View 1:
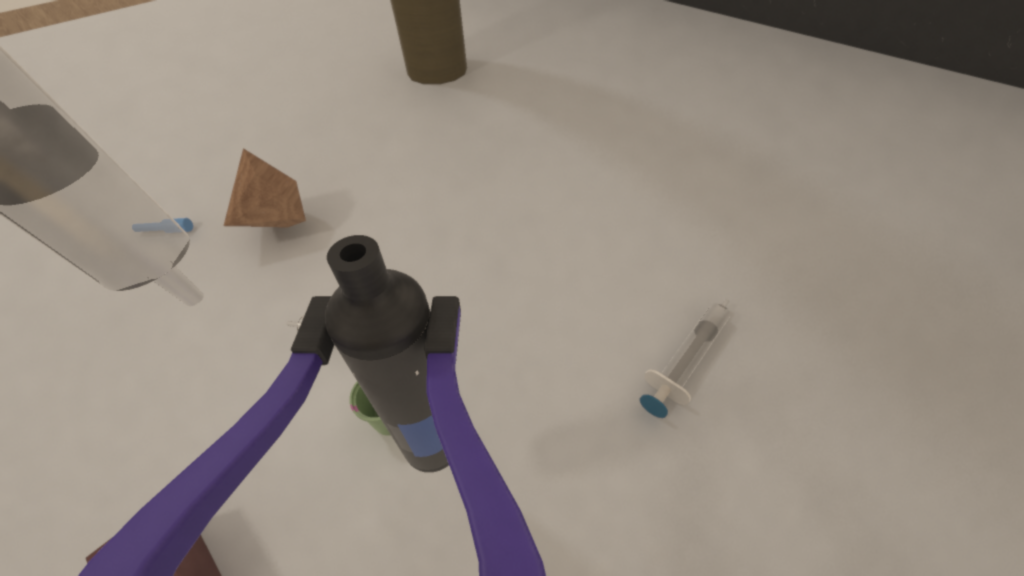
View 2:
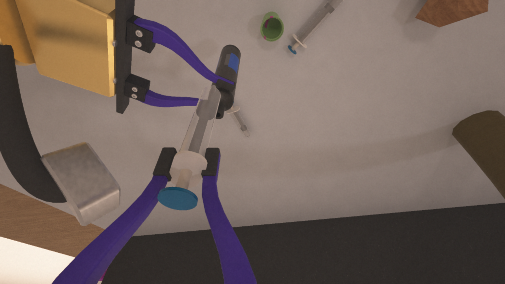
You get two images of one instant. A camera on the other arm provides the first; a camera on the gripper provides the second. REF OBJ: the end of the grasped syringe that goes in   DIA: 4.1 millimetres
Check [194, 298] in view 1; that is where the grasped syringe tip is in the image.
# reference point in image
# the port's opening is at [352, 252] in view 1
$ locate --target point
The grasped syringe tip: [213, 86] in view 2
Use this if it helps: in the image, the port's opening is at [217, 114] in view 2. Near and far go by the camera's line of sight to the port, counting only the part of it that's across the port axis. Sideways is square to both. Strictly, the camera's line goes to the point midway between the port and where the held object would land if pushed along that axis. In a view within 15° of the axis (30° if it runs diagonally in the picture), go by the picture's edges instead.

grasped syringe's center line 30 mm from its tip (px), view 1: [25, 156]
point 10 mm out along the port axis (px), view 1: [336, 213]
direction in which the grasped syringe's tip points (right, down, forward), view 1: [0.09, 0.61, 0.79]
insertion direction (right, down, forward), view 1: [0.00, 0.64, 0.77]
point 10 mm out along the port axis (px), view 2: [215, 122]
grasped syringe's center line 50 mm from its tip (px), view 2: [200, 129]
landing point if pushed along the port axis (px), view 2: [213, 86]
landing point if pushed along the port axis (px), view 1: [195, 299]
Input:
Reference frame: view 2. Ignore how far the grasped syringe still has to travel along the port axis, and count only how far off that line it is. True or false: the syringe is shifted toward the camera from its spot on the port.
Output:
True
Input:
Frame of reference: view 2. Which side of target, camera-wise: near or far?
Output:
Near.
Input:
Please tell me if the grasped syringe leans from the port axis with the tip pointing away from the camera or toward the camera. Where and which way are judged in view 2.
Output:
away
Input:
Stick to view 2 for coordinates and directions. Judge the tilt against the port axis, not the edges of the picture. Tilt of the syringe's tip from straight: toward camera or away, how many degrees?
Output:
Away, 6°
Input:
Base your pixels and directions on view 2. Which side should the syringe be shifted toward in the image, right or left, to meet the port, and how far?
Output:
Right, 8.1 mm
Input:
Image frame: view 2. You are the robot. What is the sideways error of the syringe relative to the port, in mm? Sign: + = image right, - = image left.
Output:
-8.1 mm
